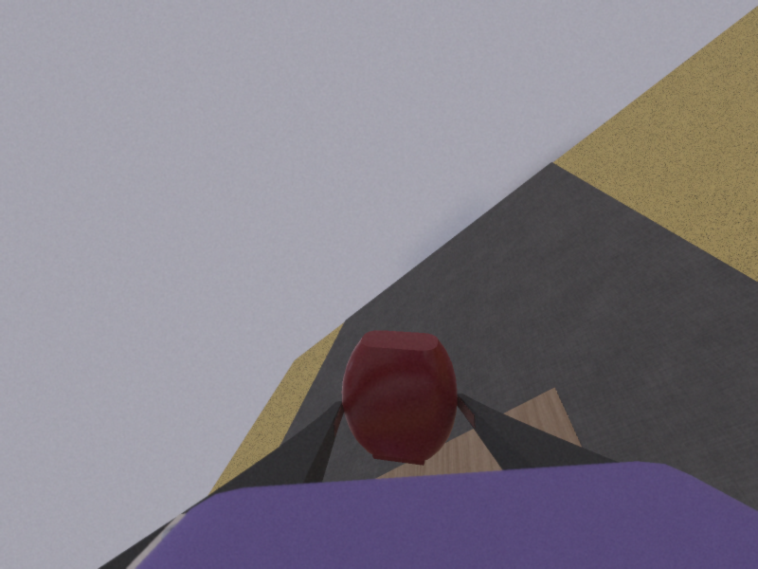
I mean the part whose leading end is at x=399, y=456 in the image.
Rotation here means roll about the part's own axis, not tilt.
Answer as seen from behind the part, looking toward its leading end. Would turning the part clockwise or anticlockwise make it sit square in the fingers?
anticlockwise
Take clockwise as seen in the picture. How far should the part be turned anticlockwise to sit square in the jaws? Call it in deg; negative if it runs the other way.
+13
